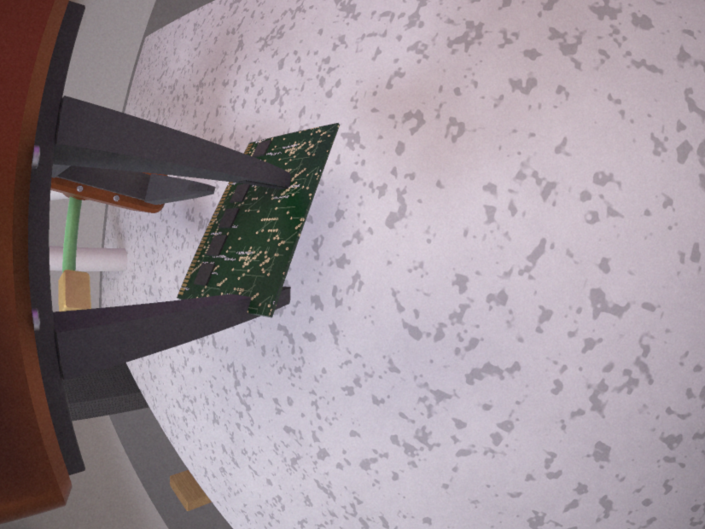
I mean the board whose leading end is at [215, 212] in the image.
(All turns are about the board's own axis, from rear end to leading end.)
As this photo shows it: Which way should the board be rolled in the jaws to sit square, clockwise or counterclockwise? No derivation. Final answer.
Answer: counterclockwise

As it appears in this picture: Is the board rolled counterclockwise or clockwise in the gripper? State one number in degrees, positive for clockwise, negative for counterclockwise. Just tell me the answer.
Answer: 30
